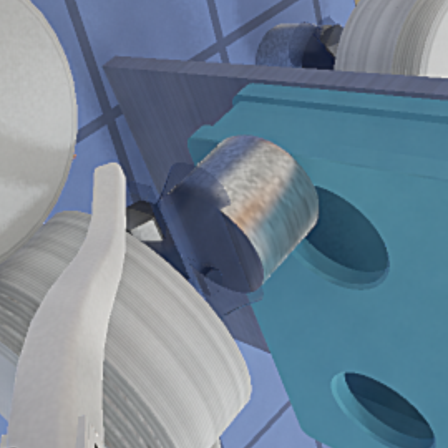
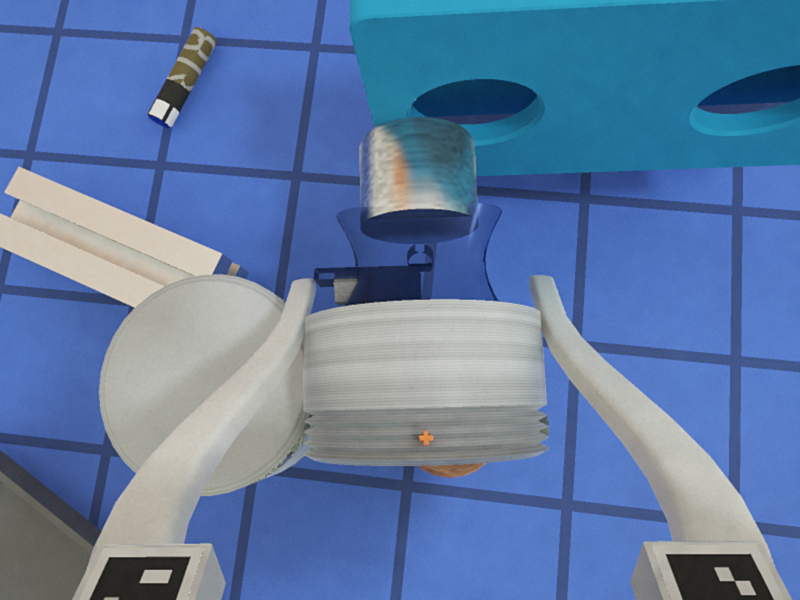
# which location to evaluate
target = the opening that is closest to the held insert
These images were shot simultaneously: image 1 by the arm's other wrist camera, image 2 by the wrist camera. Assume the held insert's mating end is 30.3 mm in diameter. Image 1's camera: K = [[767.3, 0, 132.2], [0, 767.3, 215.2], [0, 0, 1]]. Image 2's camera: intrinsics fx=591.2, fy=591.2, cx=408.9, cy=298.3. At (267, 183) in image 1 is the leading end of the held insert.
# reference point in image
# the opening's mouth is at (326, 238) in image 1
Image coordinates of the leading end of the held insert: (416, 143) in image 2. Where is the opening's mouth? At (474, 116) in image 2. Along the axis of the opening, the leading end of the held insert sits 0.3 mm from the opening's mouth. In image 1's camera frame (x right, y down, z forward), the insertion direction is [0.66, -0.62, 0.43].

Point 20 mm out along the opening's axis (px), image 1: (279, 292)
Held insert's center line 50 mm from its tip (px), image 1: (133, 323)
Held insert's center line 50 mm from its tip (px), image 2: (422, 331)
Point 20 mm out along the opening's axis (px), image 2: (477, 195)
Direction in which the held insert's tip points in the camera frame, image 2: [-0.03, -0.98, 0.18]
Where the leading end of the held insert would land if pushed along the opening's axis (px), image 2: (416, 142)
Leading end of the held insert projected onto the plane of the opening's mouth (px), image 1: (268, 182)
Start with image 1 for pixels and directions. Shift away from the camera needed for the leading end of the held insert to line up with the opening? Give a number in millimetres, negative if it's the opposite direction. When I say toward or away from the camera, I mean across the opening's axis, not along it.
1.4
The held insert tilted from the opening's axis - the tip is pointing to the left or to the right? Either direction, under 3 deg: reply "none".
none
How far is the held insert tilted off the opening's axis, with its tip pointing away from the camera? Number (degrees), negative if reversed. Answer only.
-1
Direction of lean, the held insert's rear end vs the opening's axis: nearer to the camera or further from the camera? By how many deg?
Further, 1 deg
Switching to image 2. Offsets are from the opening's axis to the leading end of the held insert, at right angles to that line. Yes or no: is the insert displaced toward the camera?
No
